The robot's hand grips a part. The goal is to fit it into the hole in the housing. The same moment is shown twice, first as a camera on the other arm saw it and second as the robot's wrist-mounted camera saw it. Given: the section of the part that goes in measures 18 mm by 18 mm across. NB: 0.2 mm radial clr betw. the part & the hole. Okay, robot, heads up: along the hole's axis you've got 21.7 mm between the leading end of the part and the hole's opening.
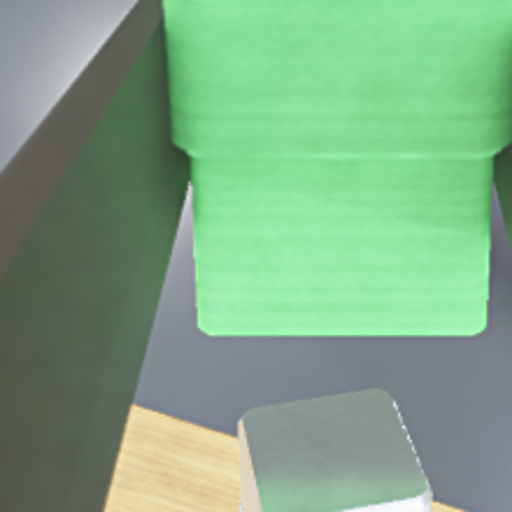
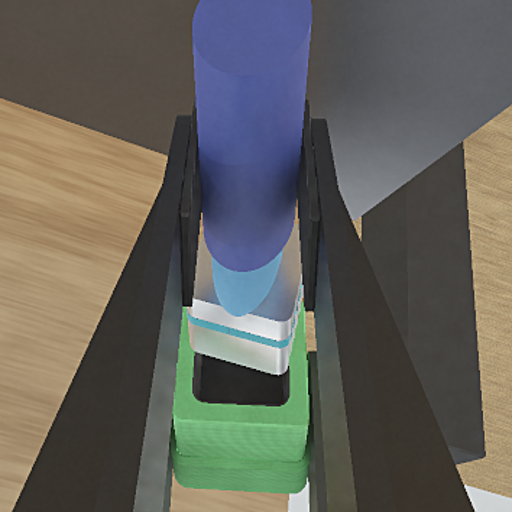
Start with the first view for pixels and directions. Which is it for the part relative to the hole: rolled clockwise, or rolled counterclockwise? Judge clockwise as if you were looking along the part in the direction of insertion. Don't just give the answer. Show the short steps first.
Across its leading end, its midline runs from [251, 463] to [407, 437]
Matched to the hole, that would run from [251, 450] to [411, 450]
So it's rolled about 13° clockwise
So: clockwise

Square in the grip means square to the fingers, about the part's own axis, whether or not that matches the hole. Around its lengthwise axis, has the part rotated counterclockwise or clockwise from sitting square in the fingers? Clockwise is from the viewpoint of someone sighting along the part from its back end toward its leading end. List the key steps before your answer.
Across its leading end, its midline runs from [251, 463] to [407, 437]
Square in the fingers, that would run from [251, 450] to [411, 450]
So it's rolled about 13° clockwise
So: clockwise

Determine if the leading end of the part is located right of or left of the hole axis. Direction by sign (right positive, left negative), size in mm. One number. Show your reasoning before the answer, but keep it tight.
Leading end at [331, 450], hole at [342, 257]
Gap along the axis ≈ 21.7 mm
Pushed straight in, it lands at [330, 273]
Its miss has a component of 12.0 px left
Scale that way ≈ 9.79 px/mm
Offset = 12.0 / 9.79 = 1.2 mm
So: -1.2

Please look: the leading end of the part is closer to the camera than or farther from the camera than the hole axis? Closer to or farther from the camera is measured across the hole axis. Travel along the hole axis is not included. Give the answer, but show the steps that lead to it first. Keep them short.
The first view: leading end at [331, 450], hole at [342, 257]
The second view: leading end at [247, 318], hole at [241, 354]
Let g be the gap along the axis, d the offset away from the first view's camera, and s the offset to the right in the first view
s ≈ -1.2 mm
In the first view it looks 20.0 mm out along the axis: 0.85 g - 0.53 d = 20.0
In the second view it looks 6.2 mm out along the axis: 0.41 g + 0.91 d + 0.02 s = 6.2
Solving: g = 21.7 mm, d = -2.9 mm
So: closer
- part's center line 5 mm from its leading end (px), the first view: [331, 488]
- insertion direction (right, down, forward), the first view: [0.00, -0.95, -0.31]
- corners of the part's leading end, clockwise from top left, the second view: [216, 265], [302, 288], [283, 376], [190, 349]
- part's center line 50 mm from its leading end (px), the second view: [250, 151]
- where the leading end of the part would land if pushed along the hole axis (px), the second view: [247, 369]
